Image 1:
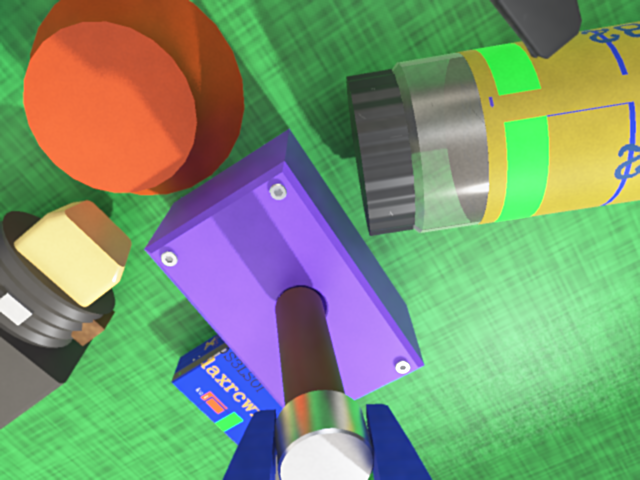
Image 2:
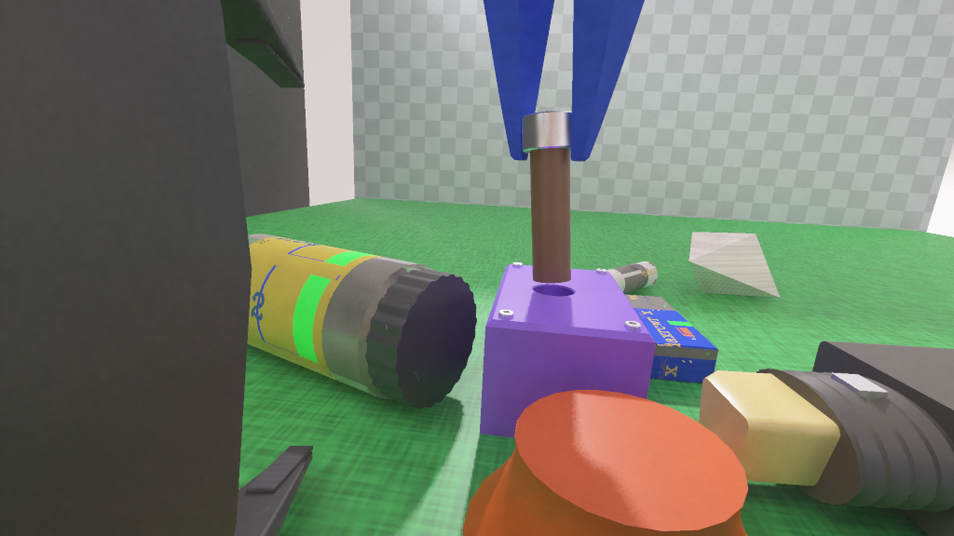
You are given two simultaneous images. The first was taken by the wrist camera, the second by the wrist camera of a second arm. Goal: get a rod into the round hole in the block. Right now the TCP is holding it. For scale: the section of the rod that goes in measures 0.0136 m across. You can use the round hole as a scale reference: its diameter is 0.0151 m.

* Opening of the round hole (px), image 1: (301, 308)
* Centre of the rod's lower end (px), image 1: (298, 307)
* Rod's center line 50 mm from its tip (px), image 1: (322, 441)
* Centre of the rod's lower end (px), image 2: (551, 279)
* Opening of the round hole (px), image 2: (553, 289)
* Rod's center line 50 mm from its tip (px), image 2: (549, 135)
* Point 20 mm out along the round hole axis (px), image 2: (558, 236)
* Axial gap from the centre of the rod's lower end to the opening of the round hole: 4.6 mm
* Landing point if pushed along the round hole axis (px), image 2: (550, 291)
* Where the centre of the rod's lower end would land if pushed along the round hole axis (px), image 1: (299, 299)
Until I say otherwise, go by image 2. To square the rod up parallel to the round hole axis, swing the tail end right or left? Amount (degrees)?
Right, 6°
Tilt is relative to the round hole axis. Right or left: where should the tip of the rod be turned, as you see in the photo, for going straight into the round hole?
left
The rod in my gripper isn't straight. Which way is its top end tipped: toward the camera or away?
Away from the camera.
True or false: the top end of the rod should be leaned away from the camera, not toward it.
False
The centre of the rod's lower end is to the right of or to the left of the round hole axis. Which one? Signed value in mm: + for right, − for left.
-1.0
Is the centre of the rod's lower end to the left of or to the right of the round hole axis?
Left
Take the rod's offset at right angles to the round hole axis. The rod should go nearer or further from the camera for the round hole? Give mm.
Further, 3.0 mm.
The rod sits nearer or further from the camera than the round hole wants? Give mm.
Nearer, 3.0 mm.
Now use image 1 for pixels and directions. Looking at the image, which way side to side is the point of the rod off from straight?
Left
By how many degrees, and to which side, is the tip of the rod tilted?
7° to the left
